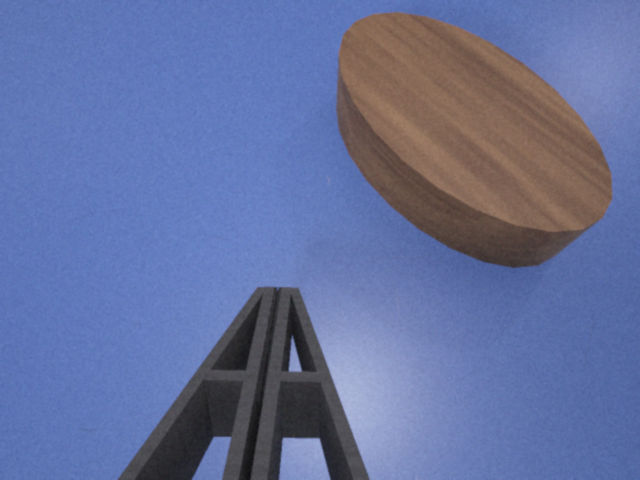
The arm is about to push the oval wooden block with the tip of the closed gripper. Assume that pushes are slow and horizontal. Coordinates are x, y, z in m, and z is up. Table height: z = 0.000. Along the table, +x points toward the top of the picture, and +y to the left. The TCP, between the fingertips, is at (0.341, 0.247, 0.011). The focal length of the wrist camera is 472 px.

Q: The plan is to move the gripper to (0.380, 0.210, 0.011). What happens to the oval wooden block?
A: It slides along with almost no turn.

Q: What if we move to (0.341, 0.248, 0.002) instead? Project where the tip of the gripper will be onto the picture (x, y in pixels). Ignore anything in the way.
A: (280, 317)
